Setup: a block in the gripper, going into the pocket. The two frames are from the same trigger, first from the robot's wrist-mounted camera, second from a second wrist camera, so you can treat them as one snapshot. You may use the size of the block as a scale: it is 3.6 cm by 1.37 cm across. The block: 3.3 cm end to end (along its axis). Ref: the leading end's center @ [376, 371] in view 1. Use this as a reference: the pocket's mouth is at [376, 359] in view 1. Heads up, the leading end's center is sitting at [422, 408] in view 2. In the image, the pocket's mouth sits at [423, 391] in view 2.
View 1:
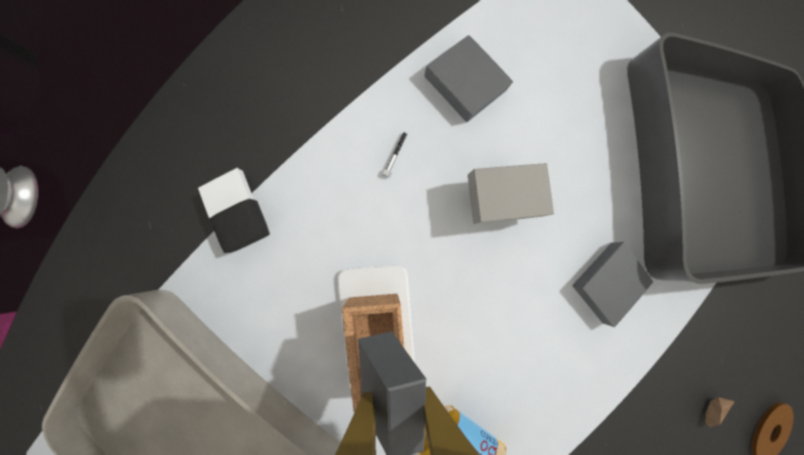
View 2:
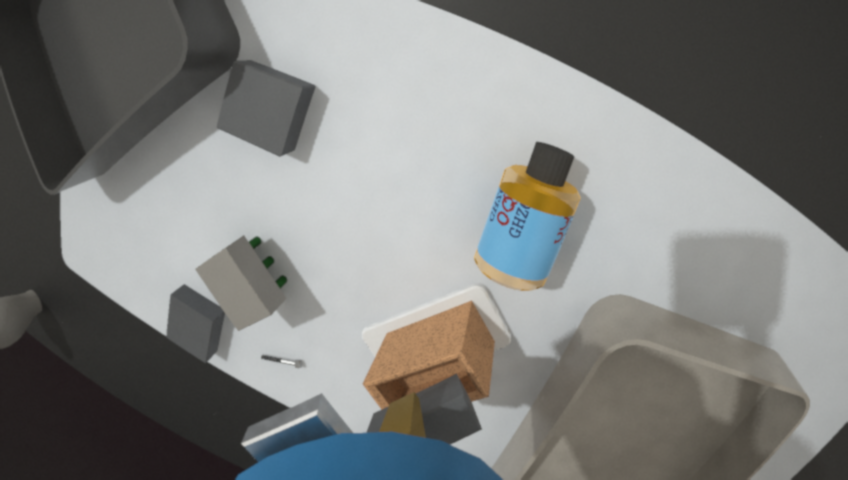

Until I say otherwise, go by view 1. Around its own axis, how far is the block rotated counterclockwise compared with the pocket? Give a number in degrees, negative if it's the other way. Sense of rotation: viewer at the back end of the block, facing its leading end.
0

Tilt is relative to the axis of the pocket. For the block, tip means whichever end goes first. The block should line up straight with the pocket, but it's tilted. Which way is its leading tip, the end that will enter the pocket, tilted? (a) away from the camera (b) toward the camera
b

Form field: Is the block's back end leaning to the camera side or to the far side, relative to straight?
The back end leans 20° to the far side.

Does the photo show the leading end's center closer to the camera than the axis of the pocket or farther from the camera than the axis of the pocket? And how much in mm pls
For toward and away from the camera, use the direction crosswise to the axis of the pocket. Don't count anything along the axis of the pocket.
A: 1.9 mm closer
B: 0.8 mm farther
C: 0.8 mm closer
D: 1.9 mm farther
D

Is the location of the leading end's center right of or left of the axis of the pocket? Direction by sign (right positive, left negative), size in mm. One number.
0.2

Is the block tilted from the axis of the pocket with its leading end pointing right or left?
left

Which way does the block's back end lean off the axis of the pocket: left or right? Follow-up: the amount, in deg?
21° right
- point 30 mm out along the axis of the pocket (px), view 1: [375, 381]
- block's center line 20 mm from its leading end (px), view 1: [394, 401]
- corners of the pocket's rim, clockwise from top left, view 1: [351, 316], [392, 312], [400, 401], [360, 404]
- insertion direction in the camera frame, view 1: [-0.04, 0.05, 1.00]
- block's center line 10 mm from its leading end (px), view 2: [422, 416]
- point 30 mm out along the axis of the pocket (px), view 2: [407, 444]
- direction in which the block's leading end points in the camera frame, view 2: [0.01, 0.08, 1.00]
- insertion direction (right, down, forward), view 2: [0.20, -0.37, 0.91]
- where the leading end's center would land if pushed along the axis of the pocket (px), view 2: [427, 390]
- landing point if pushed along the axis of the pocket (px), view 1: [376, 364]

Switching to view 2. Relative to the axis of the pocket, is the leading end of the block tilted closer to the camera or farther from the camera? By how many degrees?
28° farther
